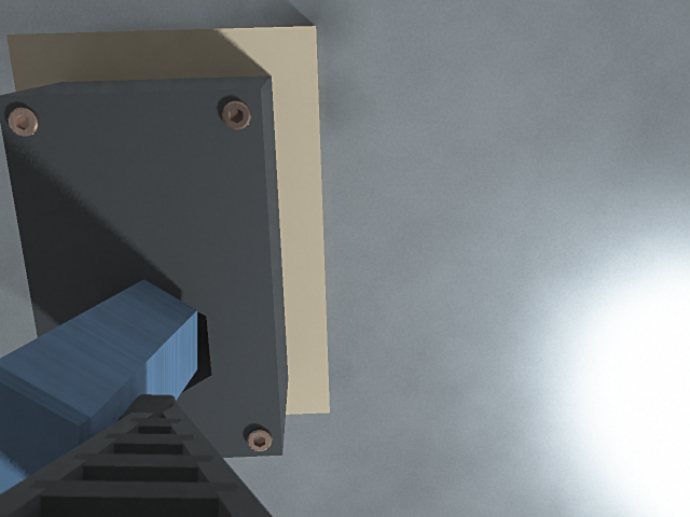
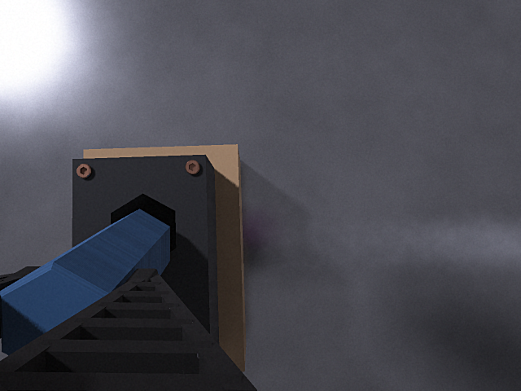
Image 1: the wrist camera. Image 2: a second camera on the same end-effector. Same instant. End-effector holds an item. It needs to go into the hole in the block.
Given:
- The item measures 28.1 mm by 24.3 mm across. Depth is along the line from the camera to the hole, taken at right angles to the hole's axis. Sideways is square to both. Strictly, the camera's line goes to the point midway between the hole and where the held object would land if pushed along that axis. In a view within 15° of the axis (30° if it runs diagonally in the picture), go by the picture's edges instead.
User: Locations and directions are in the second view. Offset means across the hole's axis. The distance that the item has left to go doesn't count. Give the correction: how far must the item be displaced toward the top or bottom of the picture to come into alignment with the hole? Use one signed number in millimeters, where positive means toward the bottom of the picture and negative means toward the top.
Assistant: -4.7 mm
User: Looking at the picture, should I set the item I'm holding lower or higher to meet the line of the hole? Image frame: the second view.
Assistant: higher
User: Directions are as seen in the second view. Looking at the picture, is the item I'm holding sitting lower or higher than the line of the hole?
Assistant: lower
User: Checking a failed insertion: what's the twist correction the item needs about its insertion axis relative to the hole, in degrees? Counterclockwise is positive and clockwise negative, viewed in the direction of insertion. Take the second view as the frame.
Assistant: 3.2°
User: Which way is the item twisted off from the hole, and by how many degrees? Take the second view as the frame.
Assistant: Clockwise, 3.2°
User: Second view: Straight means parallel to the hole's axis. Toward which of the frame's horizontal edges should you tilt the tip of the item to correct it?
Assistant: Toward the bottom edge
